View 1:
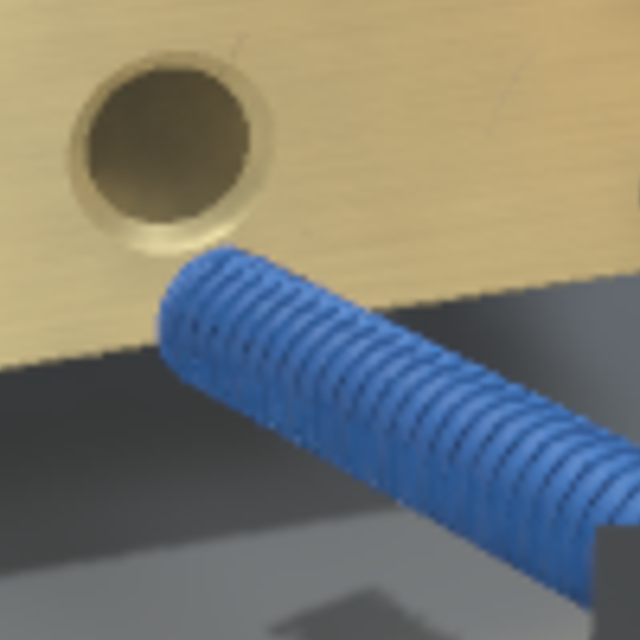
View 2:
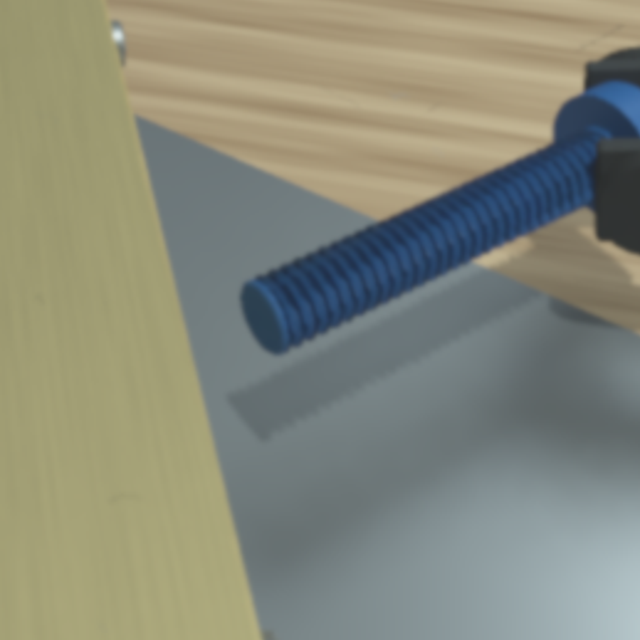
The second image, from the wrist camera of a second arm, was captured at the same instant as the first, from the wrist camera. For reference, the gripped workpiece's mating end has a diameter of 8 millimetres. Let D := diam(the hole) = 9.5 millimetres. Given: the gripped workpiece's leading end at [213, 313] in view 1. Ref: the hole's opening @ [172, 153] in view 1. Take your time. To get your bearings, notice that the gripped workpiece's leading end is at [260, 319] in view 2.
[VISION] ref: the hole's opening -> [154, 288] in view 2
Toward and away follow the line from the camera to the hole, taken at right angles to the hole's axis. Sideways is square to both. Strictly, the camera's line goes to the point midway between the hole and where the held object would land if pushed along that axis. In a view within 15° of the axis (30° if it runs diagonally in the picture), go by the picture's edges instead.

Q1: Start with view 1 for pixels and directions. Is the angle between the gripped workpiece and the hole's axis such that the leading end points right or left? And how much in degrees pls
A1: Left, 20°

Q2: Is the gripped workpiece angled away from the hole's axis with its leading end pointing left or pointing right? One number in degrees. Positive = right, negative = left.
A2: -20

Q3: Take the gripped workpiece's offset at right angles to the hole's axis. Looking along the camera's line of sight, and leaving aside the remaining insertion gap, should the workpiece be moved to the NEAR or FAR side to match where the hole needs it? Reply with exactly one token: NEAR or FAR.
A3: NEAR

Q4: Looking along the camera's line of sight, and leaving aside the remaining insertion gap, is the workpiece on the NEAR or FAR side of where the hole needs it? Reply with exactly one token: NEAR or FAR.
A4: FAR
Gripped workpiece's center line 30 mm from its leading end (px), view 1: [575, 507]
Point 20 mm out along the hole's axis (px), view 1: [253, 284]
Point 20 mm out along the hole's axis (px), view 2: [362, 259]
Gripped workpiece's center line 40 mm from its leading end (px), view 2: [563, 177]
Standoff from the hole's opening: 10 mm
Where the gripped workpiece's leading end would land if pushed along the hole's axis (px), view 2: [156, 334]
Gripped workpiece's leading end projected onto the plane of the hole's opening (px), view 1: [175, 246]

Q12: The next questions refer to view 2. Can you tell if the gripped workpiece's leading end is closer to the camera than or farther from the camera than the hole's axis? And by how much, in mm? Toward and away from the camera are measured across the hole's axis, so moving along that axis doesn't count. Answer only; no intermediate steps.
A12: Farther, 4 mm

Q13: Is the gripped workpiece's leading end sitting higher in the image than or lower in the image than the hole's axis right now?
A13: Lower

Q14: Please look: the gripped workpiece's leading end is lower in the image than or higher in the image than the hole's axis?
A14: Lower
